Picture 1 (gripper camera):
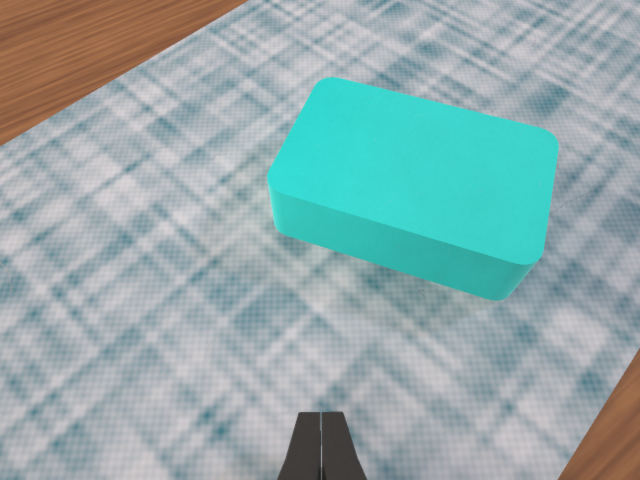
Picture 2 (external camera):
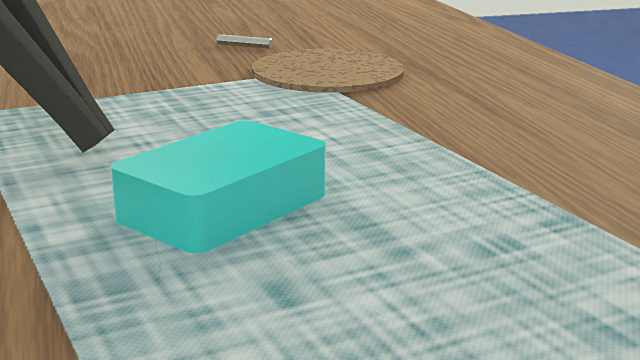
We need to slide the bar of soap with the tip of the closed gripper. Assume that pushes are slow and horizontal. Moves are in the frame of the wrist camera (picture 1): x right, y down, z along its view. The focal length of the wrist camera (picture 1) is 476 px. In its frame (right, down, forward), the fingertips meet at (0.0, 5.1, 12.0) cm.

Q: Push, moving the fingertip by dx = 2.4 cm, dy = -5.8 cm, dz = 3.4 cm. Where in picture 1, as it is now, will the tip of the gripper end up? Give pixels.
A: (395, 218)

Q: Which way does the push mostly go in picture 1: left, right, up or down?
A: up

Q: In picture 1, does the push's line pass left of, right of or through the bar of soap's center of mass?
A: Through it

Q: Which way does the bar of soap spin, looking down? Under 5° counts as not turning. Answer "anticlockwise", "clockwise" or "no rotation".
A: no rotation
